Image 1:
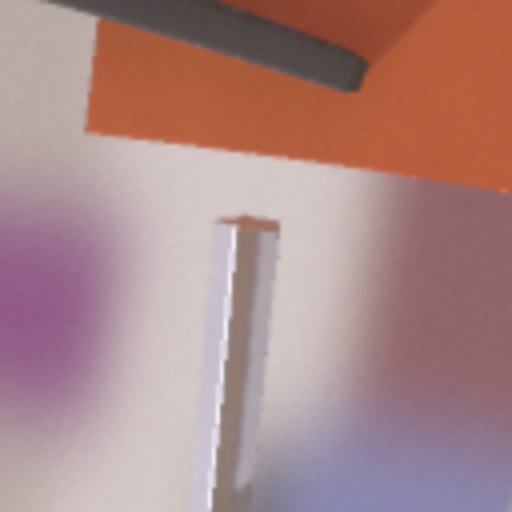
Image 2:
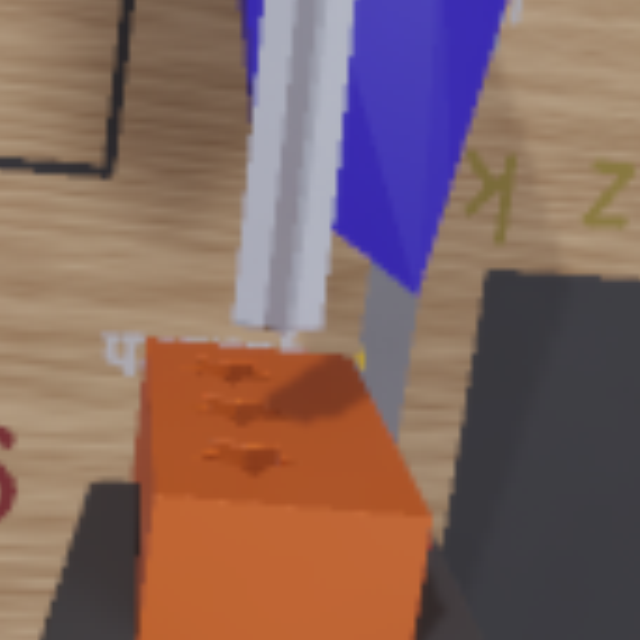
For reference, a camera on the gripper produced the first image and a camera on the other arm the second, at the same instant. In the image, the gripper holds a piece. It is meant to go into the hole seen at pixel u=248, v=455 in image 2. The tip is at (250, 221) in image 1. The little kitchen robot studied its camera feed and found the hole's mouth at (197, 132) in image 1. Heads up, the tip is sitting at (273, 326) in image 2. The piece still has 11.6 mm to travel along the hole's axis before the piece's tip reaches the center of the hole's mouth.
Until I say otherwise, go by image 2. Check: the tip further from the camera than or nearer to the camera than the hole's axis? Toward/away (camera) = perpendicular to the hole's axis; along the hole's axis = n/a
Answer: further

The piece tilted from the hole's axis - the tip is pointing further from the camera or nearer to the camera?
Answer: nearer

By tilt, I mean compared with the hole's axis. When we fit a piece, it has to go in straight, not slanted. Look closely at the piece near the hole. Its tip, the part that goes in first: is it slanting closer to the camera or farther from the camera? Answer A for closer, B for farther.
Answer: A

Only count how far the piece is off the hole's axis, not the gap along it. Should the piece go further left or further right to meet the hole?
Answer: left

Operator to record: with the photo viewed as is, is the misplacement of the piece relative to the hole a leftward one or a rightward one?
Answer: Rightward

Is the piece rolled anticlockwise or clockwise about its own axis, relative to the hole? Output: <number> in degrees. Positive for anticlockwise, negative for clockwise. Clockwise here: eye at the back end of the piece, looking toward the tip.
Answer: +7
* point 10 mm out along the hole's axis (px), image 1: (187, 205)
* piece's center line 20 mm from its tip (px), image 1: (237, 358)
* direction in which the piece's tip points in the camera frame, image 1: [0.06, -0.93, -0.36]
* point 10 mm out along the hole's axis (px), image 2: (260, 361)
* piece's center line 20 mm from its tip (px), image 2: (292, 137)
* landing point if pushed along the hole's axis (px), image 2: (260, 430)
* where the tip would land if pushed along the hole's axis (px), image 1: (263, 138)
